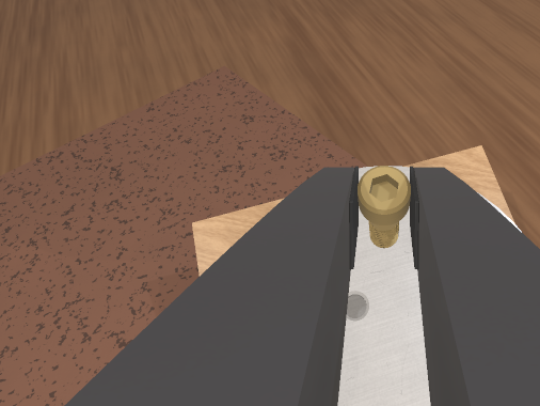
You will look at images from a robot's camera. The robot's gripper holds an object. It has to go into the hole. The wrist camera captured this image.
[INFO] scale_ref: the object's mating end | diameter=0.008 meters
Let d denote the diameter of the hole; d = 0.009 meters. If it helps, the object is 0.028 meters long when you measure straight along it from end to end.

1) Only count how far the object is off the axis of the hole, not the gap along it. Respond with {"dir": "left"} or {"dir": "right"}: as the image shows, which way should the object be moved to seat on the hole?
{"dir": "left"}
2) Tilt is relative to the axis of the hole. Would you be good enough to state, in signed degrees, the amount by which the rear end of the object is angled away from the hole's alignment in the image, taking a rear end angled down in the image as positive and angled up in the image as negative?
-5°
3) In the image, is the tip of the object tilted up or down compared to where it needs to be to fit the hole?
down
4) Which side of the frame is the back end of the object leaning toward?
Left
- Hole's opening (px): (355, 305)
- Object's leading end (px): (384, 234)
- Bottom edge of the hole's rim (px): (354, 317)
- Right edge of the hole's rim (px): (366, 305)
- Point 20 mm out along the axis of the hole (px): (355, 295)
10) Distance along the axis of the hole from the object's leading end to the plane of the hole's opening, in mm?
Hard to tell when looking along the axis: roughly 78 to 104 mm. A side view would settle it.
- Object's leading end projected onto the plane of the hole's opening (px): (372, 298)
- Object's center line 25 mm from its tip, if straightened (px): (389, 202)
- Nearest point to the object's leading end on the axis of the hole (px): (358, 243)
